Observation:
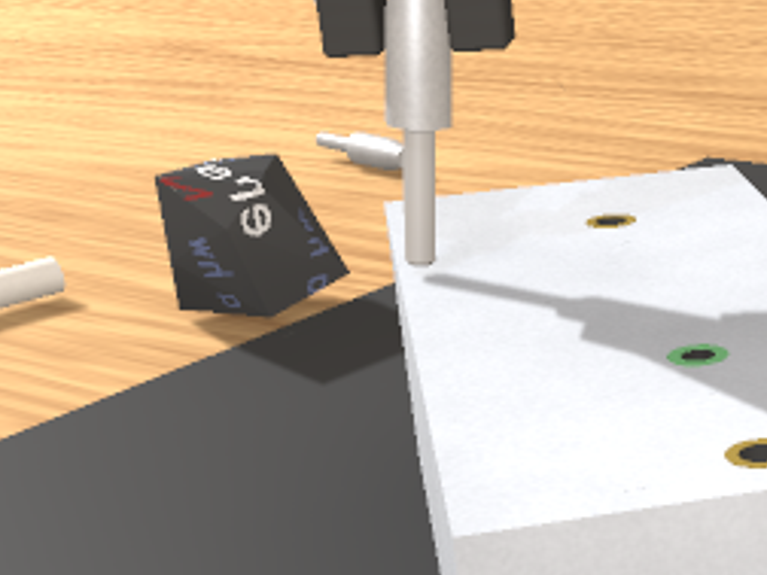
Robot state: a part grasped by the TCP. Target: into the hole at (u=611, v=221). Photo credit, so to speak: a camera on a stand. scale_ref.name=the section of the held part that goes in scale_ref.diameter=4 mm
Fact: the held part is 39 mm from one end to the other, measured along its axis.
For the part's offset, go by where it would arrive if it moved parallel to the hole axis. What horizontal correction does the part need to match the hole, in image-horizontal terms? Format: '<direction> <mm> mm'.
right 26 mm

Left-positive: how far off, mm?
26 mm

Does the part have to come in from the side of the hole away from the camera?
No

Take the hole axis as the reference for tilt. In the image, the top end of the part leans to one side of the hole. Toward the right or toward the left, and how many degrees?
Toward the right, 6.7°

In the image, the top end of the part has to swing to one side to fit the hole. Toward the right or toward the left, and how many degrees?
Toward the left, 6.7°
